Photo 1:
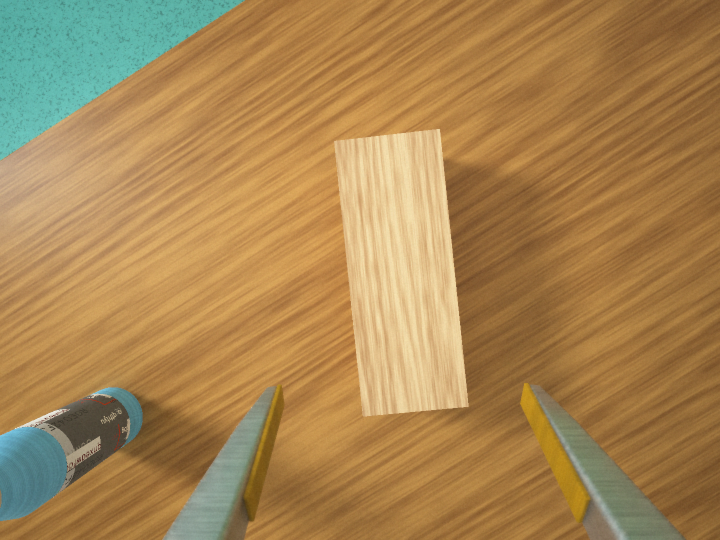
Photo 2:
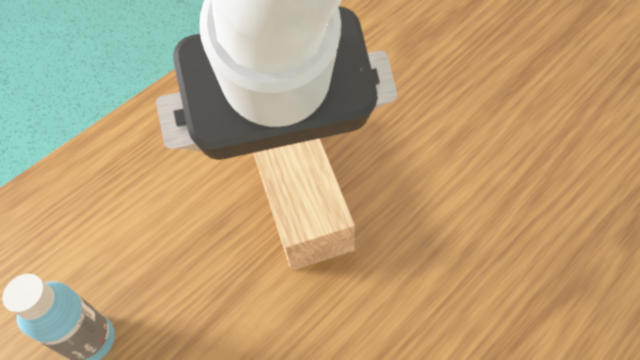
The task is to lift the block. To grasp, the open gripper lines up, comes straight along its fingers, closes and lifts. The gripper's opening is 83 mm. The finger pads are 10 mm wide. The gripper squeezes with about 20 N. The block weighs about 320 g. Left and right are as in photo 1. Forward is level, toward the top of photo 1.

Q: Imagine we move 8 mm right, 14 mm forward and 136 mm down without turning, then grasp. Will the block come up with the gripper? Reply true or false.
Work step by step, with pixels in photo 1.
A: Open fingertips: (338, 311) and (456, 309)
Their height above the table: 10 mm
Way in: clear.
The fingers overlap it by 49 mm from their tips.
Width at the pads: 64 mm
Once gripped, the pads press on it head-on.
Weight: about 320 g
Center of mass: (398, 272)
The pads can hold that.
Answer: true
